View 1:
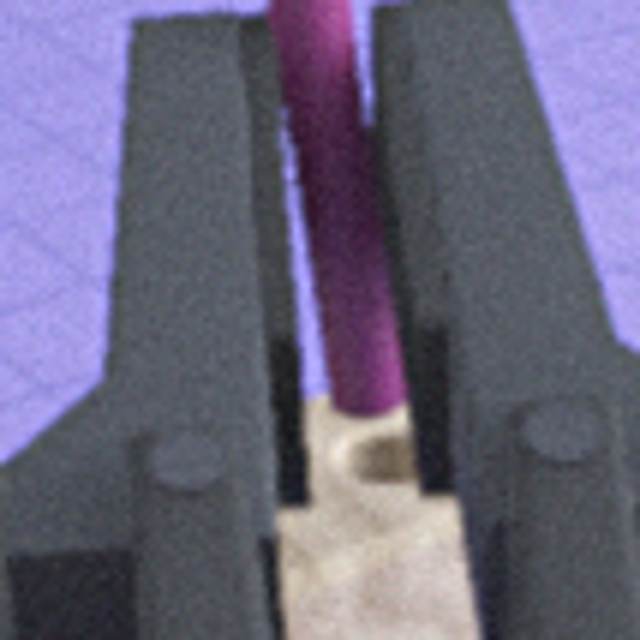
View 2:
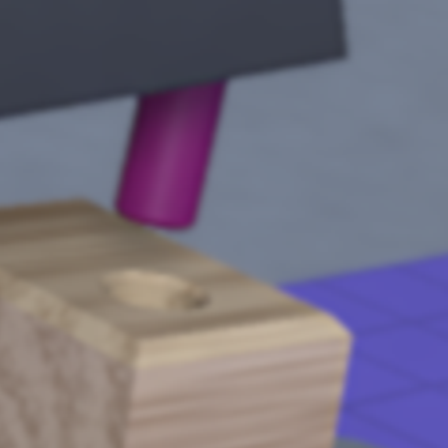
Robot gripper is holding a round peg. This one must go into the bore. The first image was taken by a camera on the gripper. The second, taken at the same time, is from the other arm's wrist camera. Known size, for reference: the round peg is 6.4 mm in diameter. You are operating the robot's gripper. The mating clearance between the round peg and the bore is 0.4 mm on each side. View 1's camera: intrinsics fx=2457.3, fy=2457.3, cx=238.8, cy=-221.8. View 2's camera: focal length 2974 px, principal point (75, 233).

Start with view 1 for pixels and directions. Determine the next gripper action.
Tilt the round peg's upper end 9° to the right and 5° toward the viewer, pivoting on its bottom. Shift the round peg 1.2 mm to the right and 0.8 mm away from the viewer. Then guide it straight in.
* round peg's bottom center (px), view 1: (370, 406)
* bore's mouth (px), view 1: (385, 455)
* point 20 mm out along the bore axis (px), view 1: (390, 225)
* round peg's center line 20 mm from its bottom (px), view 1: (333, 164)
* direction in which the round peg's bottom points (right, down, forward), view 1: [0.15, 0.97, 0.19]
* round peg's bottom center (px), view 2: (152, 223)
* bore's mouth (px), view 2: (154, 290)
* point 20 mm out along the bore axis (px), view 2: (195, 30)
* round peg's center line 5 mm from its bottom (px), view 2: (167, 158)
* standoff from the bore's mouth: 4.8 mm
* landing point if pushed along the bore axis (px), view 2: (142, 284)
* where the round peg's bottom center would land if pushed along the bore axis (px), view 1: (369, 460)
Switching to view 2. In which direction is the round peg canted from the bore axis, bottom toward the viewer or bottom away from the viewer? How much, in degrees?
10° toward
